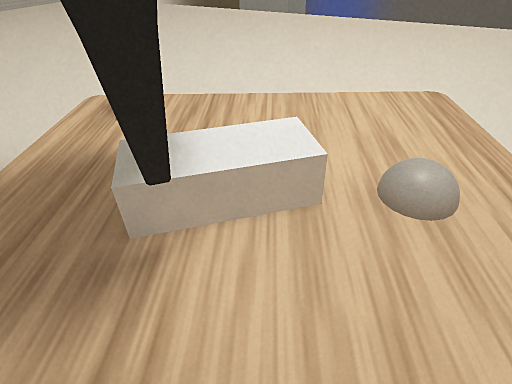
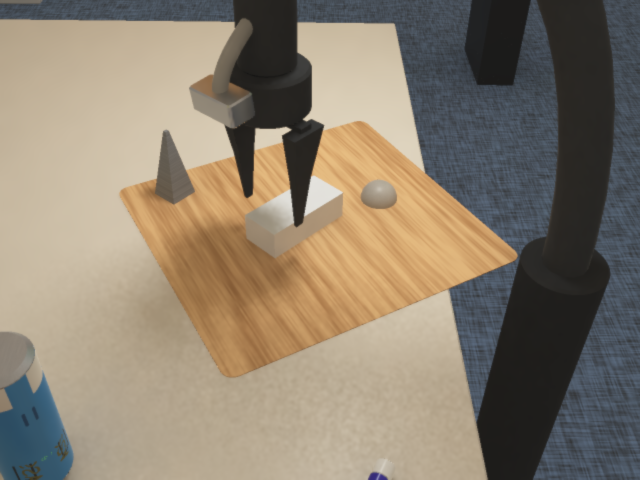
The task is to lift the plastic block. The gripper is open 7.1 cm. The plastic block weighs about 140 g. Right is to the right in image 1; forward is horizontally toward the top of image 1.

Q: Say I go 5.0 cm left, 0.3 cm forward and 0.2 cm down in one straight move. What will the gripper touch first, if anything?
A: Nothing
